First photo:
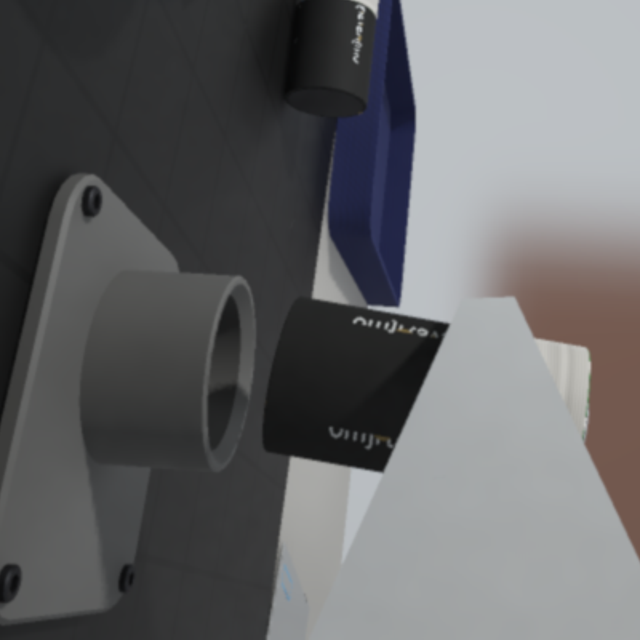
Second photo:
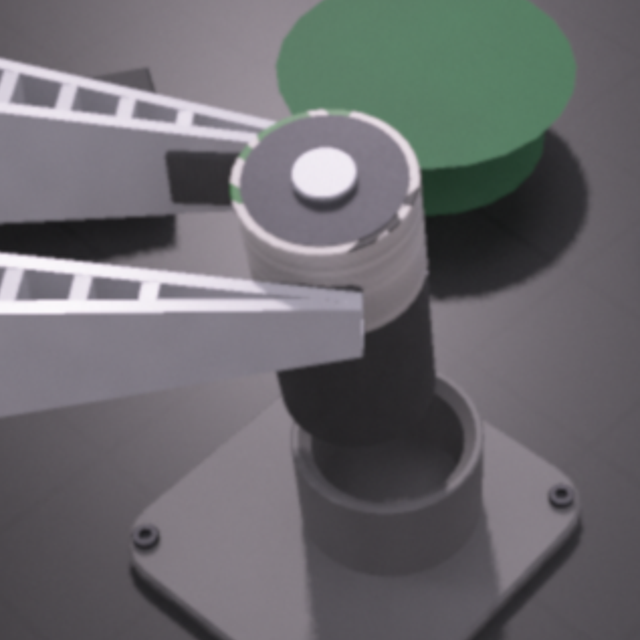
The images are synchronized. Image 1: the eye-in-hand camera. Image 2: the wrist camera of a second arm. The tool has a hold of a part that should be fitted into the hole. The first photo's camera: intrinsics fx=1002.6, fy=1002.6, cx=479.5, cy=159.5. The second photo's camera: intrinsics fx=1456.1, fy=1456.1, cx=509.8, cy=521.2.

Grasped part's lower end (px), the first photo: (282, 372)
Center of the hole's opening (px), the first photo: (232, 372)
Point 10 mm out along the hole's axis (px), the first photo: (290, 375)
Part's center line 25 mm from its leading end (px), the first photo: (429, 399)
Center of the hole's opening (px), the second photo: (387, 433)
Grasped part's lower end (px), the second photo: (358, 381)
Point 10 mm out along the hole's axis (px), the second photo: (385, 396)
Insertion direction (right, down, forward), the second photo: [-0.03, 0.57, 0.82]
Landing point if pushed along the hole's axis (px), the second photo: (361, 418)
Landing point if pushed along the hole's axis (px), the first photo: (225, 368)
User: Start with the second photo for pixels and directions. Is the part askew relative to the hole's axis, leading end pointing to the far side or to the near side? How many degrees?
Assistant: 6.2° to the far side
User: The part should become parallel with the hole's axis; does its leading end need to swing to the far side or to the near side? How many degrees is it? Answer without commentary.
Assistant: 6.2° to the near side
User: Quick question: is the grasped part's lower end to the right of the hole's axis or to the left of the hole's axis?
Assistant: Left
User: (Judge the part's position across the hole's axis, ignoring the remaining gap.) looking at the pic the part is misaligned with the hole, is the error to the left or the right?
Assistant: to the left
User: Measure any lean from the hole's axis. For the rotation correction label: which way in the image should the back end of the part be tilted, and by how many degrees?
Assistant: Right, 2.5°
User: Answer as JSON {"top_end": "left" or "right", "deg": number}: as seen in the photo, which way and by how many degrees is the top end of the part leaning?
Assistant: {"top_end": "left", "deg": 2.5}
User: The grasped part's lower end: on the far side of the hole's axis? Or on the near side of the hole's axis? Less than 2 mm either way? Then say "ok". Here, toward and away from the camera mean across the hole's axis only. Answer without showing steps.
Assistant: Far side
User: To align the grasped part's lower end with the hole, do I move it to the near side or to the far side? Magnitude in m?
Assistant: 0.0037 m to the near side
